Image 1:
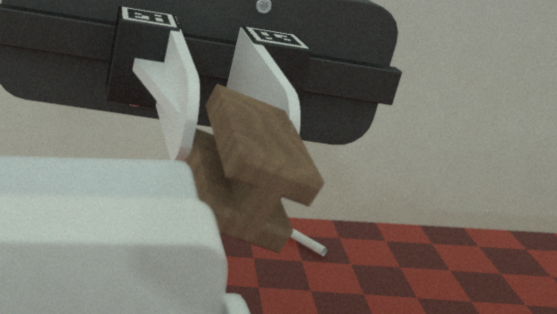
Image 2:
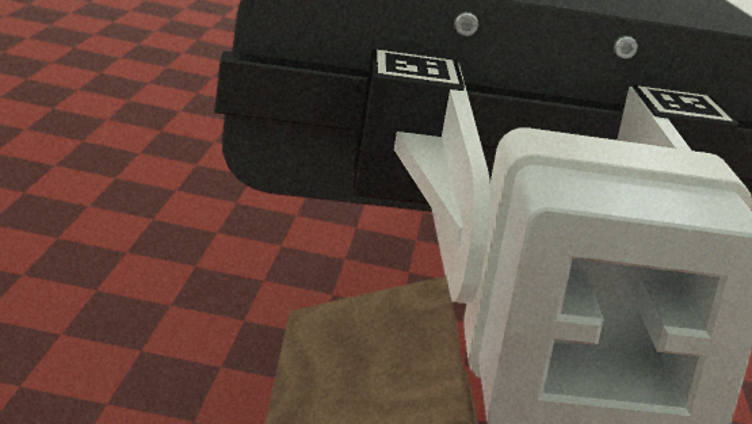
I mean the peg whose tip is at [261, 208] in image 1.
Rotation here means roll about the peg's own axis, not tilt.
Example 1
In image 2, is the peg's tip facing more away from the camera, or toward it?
away
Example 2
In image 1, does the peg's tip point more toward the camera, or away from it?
toward
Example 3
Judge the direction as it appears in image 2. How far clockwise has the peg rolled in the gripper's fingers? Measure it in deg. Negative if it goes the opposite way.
-13.6
